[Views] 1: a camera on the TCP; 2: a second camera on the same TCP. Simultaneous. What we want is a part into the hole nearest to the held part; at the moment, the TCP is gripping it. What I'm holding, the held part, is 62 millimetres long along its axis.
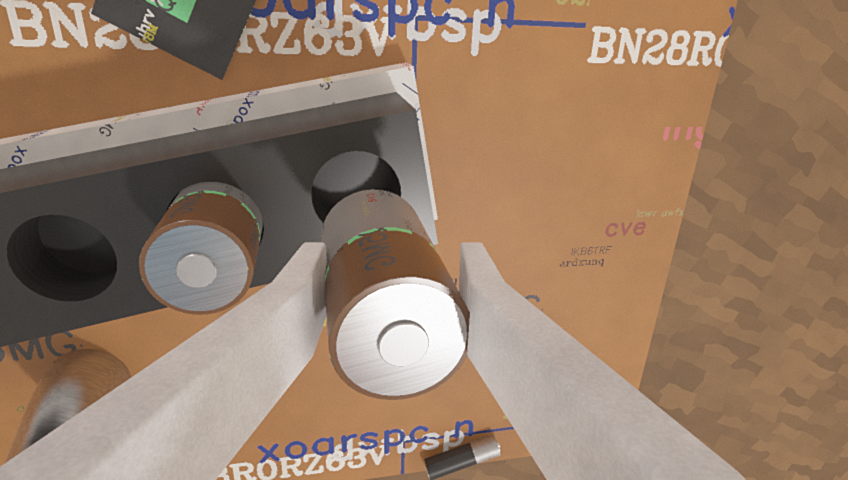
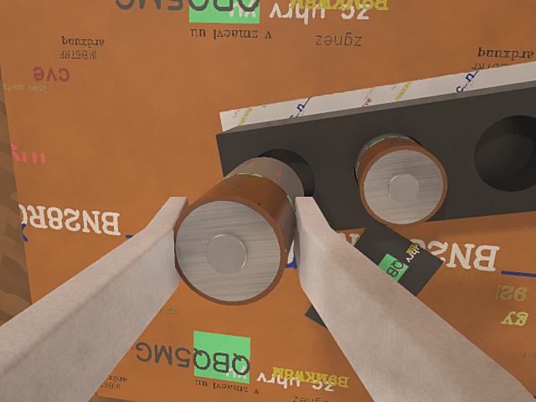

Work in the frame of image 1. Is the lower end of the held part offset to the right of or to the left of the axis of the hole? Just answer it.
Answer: right

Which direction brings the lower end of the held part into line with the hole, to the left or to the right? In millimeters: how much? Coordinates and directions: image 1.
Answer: left, 1 mm

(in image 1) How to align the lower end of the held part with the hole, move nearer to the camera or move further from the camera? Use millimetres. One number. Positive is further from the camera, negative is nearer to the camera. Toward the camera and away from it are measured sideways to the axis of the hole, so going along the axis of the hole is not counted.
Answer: -3

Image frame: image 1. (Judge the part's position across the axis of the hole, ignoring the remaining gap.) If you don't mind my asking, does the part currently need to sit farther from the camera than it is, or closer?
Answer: closer
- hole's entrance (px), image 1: [357, 195]
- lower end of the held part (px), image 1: [372, 237]
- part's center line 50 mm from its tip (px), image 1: [395, 316]
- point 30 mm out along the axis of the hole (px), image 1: [364, 223]
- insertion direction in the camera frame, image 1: [-0.21, -0.41, 0.89]
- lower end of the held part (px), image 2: [264, 196]
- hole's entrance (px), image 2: [280, 183]
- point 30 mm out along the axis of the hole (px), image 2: [270, 199]
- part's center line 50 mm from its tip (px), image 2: [236, 238]
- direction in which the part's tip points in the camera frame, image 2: [0.15, -0.26, 0.95]
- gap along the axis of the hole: 36 mm
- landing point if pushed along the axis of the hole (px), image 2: [276, 178]
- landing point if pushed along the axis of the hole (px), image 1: [361, 201]
